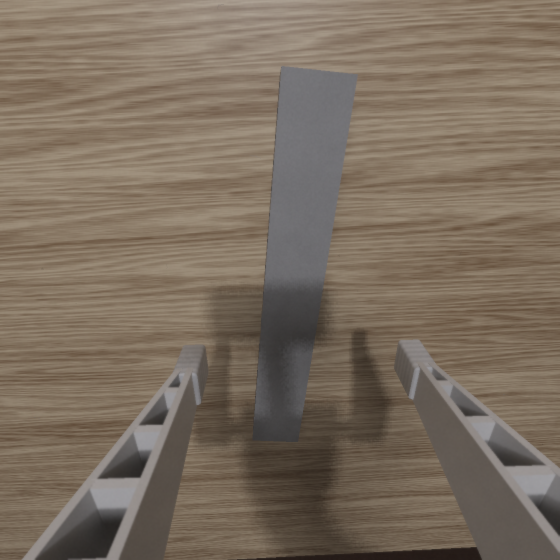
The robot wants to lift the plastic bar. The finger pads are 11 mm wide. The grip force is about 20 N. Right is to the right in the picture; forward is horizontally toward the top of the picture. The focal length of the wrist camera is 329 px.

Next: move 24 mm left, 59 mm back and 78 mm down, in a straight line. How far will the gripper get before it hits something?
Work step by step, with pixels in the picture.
Path of the gripper's tip: [301, 356] to [252, 353]
Height above the table: 67 mm to -11 mm
After 87 mm, a finger hits the table at [324, 359].
Answer: About 87 mm

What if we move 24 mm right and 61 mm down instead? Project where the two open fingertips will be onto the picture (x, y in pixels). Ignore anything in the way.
[271, 284] and [400, 282]

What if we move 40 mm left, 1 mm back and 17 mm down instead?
[117, 336] and [287, 332]

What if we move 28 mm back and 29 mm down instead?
[223, 367] and [366, 363]

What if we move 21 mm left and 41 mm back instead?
[166, 437] and [331, 432]

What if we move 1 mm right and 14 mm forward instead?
[206, 326] and [404, 322]
